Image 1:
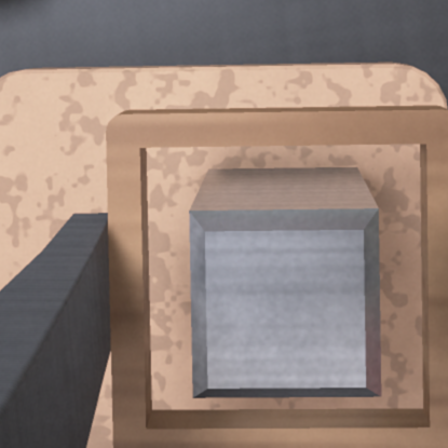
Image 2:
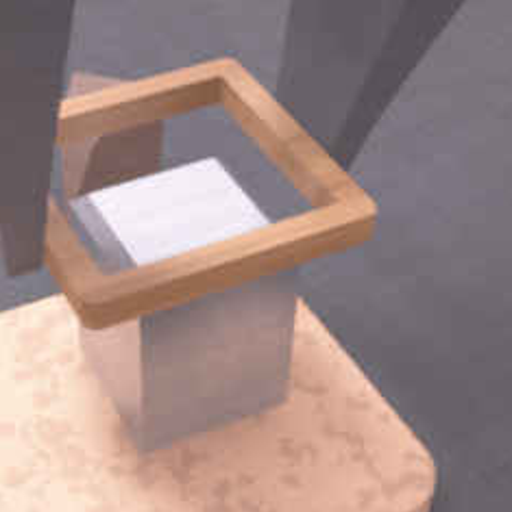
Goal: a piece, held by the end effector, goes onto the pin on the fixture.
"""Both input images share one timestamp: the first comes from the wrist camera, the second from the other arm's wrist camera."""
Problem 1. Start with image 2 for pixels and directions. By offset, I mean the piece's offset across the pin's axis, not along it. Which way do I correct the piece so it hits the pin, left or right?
right

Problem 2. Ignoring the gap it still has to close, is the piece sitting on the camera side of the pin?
No

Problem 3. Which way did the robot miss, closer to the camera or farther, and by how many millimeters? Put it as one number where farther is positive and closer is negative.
+4 mm
